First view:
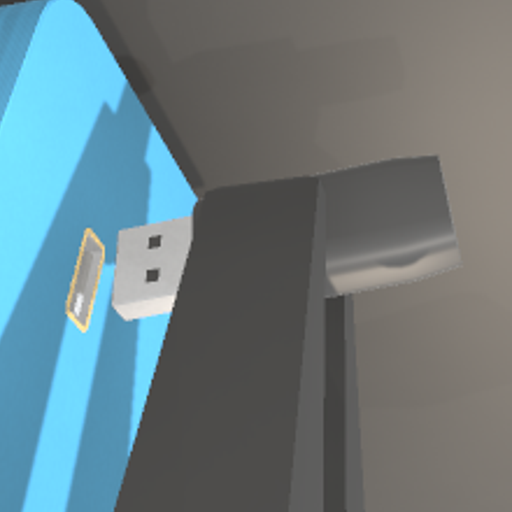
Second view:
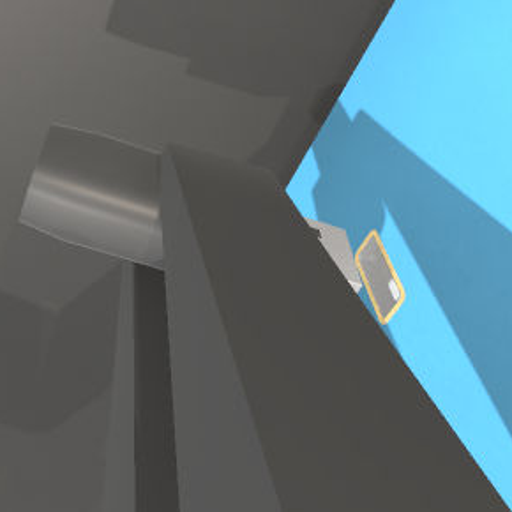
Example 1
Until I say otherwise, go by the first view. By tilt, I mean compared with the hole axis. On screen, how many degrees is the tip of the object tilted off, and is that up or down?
5.0°, down
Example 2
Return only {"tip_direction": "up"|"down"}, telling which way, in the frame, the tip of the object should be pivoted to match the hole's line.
{"tip_direction": "up"}
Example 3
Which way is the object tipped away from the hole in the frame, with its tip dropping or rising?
dropping
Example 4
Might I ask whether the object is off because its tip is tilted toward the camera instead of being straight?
Yes
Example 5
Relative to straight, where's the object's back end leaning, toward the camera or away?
It's leaning away from the camera.
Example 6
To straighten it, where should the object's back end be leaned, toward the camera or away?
It should be leaned toward the camera.
